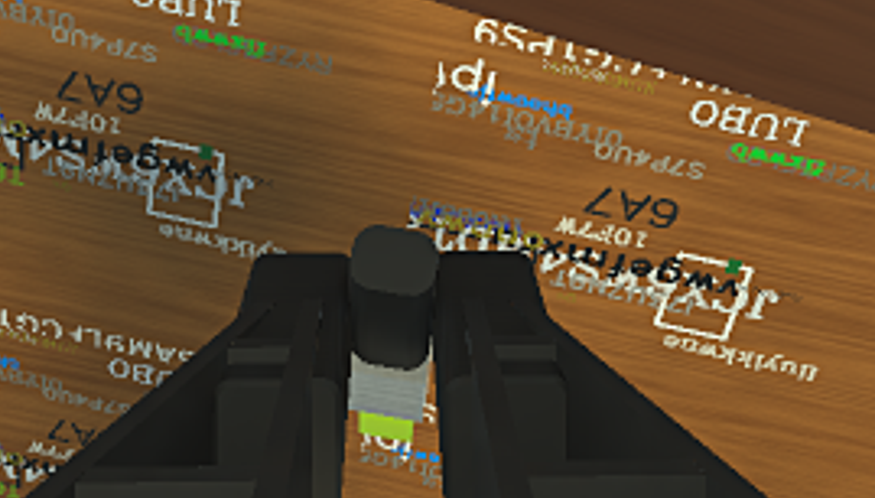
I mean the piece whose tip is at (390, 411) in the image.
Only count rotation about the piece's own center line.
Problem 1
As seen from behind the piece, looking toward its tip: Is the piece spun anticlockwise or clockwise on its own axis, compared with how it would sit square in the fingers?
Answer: clockwise
